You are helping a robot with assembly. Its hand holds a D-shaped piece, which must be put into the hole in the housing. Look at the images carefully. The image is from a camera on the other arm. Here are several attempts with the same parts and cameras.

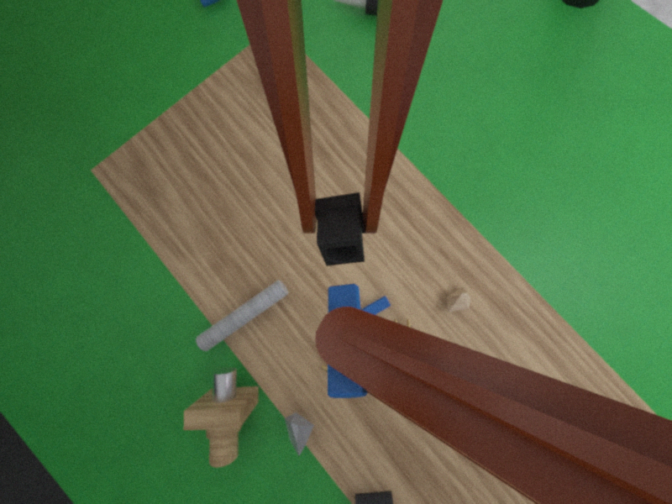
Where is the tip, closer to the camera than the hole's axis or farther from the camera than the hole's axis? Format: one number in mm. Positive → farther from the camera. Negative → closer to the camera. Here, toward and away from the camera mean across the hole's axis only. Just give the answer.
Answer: 0.0

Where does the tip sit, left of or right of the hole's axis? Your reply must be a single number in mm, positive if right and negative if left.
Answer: 0.0

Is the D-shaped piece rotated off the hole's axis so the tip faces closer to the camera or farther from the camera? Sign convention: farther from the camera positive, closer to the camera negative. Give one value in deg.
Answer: 0

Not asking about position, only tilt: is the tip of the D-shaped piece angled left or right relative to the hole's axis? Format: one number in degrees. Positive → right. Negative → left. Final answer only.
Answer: 0

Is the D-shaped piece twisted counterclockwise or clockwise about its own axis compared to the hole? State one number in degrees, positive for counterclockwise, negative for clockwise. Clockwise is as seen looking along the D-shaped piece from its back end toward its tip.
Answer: 0

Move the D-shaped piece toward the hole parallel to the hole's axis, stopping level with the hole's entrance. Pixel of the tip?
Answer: (342, 253)

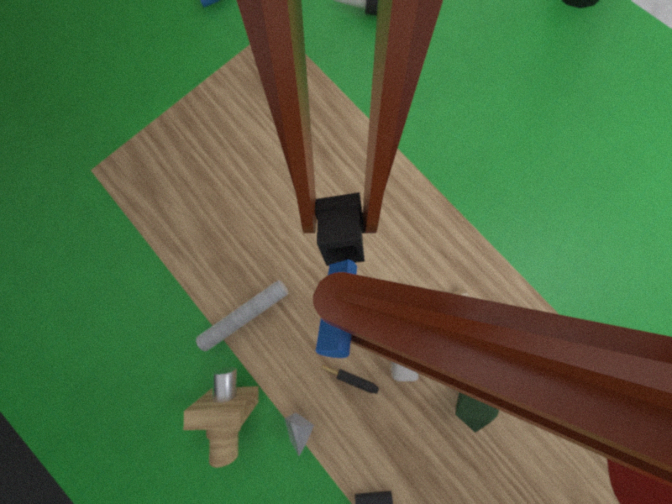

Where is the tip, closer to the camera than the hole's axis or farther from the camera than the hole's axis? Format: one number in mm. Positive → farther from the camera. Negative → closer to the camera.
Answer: 3.7

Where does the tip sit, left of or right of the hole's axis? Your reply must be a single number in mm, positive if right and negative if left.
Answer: 0.3

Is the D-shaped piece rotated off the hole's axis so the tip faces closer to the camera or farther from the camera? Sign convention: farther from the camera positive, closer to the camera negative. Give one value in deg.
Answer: -1

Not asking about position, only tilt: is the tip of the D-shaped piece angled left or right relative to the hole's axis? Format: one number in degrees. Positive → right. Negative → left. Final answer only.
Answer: 8

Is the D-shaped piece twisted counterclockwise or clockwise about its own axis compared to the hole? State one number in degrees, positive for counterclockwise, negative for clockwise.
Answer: 26

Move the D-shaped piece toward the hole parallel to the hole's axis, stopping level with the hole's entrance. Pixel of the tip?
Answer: (343, 258)

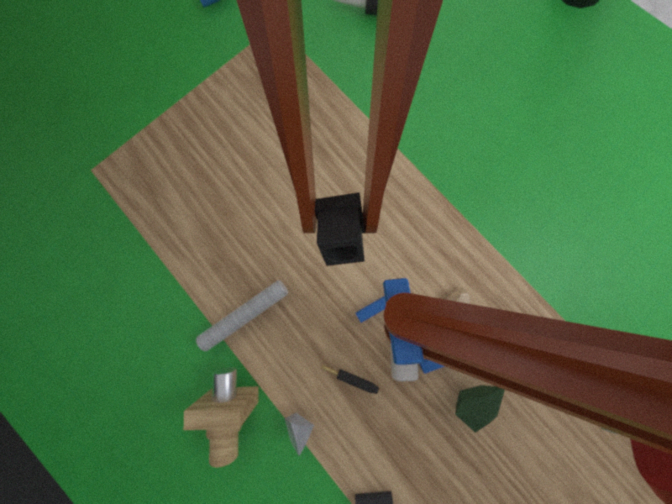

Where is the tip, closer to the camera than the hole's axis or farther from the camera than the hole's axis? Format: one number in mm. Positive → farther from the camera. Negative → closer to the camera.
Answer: 22.8

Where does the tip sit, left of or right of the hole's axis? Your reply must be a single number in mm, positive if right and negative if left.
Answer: 21.7

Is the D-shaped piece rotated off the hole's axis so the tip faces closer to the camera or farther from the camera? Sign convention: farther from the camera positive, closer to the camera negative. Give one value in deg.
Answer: -4

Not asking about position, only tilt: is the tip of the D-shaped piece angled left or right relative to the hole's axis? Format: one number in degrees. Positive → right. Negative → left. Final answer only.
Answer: 0

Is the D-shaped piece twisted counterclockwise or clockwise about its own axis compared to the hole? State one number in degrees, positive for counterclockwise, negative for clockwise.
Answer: -1

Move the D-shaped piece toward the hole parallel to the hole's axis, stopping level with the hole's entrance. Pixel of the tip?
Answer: (394, 274)

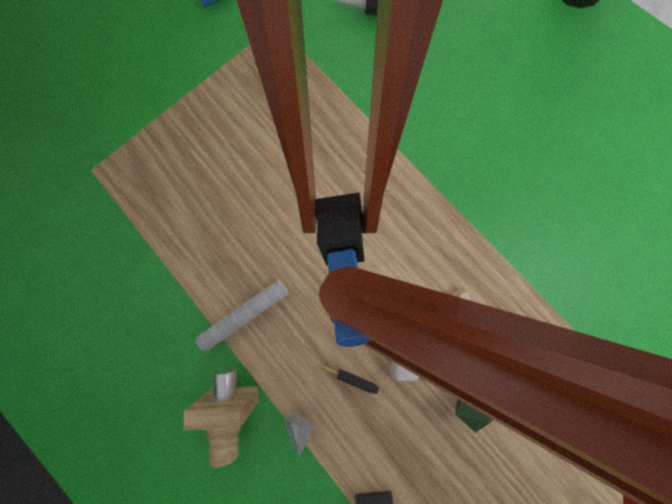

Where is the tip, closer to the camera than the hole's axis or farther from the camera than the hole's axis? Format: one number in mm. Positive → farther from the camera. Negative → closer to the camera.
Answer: 0.0

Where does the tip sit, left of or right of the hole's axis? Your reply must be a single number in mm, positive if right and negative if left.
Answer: -0.4

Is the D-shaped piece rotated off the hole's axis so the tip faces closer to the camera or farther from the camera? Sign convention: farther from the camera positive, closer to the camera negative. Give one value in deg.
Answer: 3

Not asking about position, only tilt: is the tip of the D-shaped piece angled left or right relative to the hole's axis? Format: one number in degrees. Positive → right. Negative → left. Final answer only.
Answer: -5

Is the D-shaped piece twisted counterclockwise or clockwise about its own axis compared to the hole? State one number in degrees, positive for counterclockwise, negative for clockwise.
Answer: 0

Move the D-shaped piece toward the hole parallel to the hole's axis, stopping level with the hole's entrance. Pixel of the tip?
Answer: (341, 253)

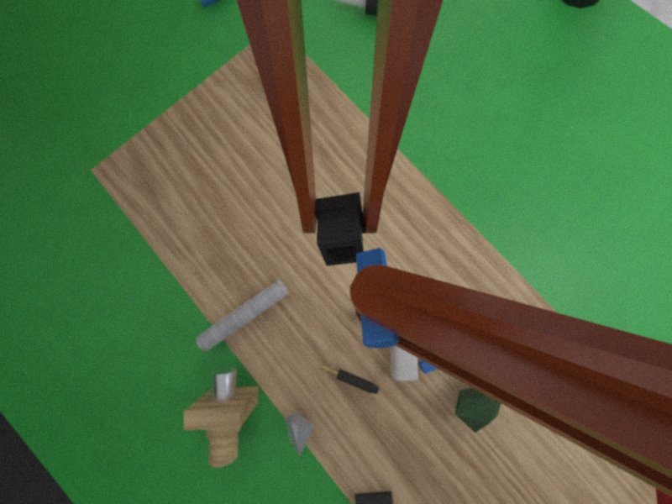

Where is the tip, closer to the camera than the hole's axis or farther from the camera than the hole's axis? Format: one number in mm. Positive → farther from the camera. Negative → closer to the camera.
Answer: -0.5

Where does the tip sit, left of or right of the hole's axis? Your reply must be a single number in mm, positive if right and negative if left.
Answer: 11.5

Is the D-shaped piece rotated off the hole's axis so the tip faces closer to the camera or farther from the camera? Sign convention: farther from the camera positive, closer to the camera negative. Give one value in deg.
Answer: 0

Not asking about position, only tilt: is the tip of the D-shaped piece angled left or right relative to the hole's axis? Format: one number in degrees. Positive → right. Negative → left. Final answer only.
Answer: 0

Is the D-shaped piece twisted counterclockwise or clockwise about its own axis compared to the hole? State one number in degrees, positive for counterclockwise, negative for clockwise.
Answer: 11

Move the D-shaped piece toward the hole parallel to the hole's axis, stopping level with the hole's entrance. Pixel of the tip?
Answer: (370, 250)

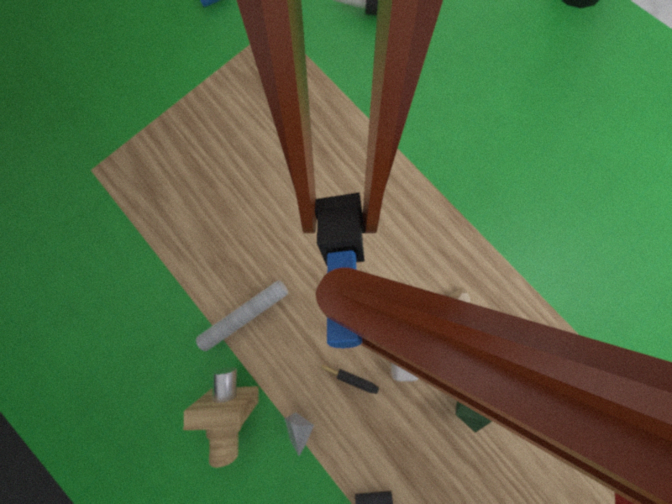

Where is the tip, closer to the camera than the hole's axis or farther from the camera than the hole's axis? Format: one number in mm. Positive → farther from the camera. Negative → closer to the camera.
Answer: 0.1

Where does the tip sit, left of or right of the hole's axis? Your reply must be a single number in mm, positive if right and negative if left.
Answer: -0.4

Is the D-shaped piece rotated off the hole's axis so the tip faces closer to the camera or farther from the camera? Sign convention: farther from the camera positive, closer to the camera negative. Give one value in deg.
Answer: 0

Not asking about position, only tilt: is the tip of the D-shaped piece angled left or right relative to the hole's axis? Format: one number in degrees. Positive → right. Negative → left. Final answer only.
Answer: 0

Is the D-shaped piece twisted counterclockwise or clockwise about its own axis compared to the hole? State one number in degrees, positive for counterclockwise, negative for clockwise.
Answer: 0

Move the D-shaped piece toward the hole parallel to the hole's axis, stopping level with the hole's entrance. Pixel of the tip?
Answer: (341, 253)

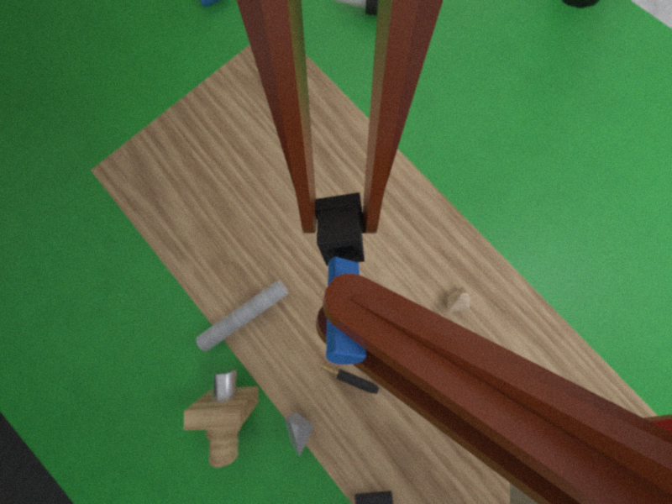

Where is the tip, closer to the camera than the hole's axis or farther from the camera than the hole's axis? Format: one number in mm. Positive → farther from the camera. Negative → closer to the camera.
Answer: -3.3

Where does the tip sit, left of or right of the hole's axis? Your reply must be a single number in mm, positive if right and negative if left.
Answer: 0.4

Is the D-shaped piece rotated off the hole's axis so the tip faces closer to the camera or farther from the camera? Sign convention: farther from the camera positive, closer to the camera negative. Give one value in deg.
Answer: 6

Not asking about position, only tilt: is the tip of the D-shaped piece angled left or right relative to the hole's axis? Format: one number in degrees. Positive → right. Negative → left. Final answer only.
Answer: 1

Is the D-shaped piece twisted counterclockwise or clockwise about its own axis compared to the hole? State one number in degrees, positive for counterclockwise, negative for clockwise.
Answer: -34

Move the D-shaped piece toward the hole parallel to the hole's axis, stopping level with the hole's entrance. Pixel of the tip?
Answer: (342, 249)

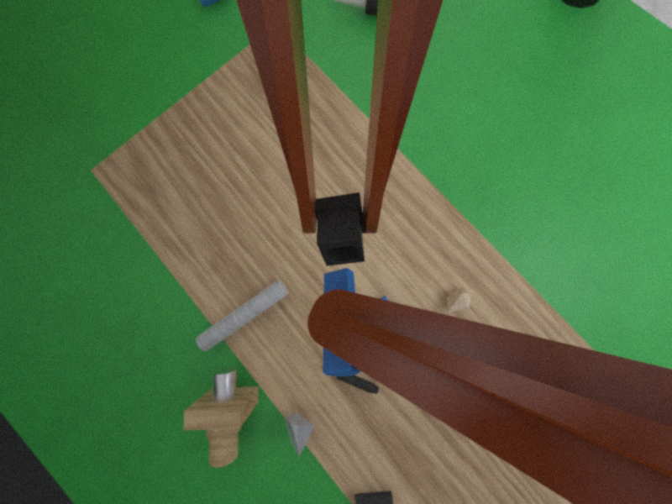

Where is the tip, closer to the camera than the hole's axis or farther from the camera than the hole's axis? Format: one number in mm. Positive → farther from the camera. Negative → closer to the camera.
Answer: -0.2

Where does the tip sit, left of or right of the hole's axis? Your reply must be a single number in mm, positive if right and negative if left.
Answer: -1.6

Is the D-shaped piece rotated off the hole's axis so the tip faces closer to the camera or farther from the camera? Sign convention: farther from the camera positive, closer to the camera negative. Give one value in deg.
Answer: 0

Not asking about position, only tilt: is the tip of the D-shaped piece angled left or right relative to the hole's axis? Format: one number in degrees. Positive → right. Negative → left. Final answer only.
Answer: 0

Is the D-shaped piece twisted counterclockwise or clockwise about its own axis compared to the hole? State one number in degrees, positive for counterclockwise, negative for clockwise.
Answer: 15

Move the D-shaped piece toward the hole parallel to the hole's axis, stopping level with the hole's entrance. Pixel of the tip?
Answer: (338, 253)
